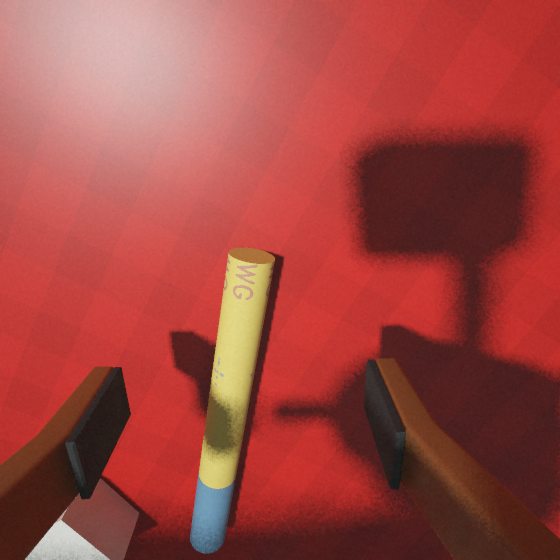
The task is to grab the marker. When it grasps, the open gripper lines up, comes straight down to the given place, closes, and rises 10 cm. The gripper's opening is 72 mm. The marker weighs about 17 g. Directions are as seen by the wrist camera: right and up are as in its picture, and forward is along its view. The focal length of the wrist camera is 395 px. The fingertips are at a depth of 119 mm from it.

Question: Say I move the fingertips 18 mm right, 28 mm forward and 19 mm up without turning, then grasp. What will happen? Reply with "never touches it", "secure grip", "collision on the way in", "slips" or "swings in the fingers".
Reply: secure grip

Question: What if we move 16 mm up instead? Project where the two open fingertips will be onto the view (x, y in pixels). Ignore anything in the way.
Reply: [127, 338] and [365, 331]

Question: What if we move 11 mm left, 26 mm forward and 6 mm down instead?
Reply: [124, 387] and [320, 381]
